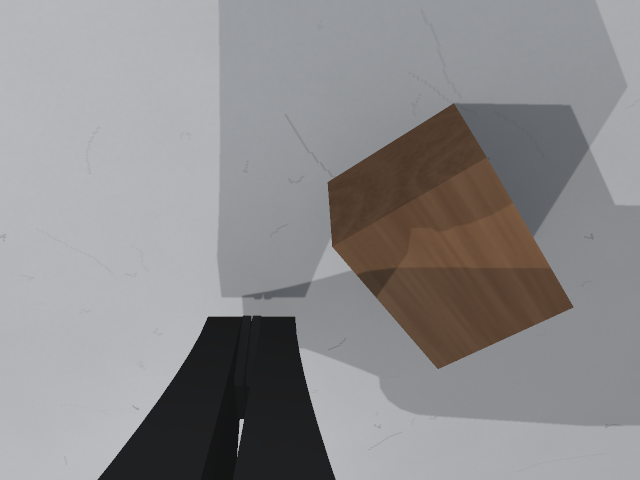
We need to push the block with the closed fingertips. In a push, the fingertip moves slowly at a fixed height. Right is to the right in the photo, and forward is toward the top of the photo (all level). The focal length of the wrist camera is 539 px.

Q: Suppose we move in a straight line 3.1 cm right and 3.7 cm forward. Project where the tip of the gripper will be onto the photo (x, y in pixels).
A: (426, 167)

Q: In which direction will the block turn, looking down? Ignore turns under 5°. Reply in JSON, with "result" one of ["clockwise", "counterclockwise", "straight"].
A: {"result": "clockwise"}

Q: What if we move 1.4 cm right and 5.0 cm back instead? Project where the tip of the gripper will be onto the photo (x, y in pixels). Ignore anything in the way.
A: (322, 471)
